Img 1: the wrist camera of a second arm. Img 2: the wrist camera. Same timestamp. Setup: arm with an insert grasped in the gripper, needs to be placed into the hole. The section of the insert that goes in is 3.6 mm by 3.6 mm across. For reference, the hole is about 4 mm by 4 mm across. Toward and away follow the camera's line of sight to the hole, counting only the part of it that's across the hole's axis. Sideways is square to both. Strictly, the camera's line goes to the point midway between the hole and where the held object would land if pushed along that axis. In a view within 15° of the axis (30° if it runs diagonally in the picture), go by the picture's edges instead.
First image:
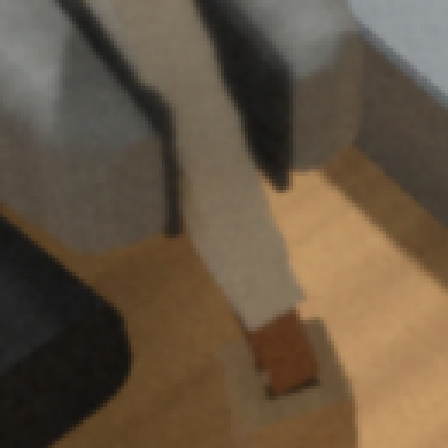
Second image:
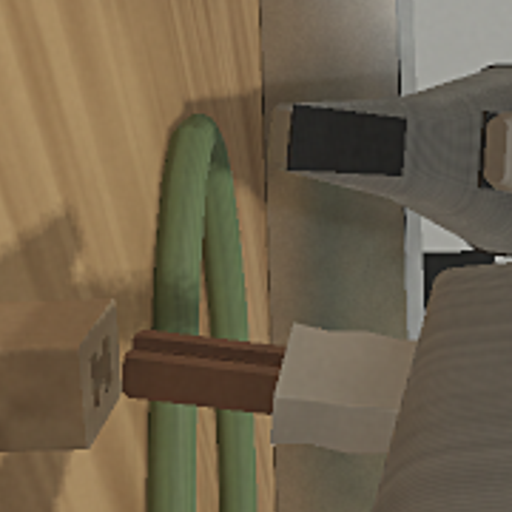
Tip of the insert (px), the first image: (289, 369)
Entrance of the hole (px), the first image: (285, 372)
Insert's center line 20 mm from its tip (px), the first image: (217, 194)
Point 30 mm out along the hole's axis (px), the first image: (246, 68)
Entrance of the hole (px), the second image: (101, 370)
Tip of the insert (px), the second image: (128, 362)
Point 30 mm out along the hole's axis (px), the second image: (493, 358)
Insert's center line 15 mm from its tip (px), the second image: (320, 385)
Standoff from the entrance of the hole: 1.7 mm
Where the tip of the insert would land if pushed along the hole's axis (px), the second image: (106, 362)
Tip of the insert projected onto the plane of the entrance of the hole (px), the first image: (291, 383)

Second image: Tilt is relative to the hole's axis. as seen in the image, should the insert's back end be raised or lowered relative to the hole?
it should be raised.

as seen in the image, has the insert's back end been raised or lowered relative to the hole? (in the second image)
it's been lowered.

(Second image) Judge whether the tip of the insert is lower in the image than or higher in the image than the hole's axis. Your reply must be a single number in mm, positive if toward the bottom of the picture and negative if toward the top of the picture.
-0.6

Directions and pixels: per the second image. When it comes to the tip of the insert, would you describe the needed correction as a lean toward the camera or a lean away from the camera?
Away

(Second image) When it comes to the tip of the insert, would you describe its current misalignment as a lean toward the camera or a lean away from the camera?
Toward

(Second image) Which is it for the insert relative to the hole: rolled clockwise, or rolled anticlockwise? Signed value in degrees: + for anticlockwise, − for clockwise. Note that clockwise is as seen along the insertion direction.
9

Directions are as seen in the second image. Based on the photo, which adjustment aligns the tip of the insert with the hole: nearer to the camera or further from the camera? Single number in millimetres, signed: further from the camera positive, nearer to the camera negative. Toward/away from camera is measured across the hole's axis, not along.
-1.0

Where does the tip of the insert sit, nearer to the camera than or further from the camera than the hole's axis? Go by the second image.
Further

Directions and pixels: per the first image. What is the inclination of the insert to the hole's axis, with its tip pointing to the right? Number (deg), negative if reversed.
9
